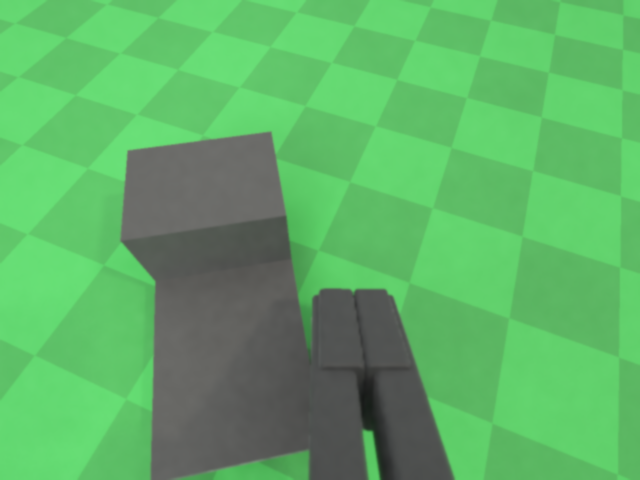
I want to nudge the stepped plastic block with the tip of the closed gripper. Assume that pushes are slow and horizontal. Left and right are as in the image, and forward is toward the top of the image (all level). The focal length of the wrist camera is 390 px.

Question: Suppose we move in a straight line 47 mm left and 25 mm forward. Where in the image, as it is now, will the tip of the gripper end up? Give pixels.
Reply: (198, 241)

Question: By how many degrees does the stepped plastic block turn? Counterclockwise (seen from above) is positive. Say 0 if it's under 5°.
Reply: 0

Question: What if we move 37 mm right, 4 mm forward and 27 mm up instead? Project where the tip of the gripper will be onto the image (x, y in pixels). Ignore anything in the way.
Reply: (519, 261)

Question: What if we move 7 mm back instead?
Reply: (353, 341)
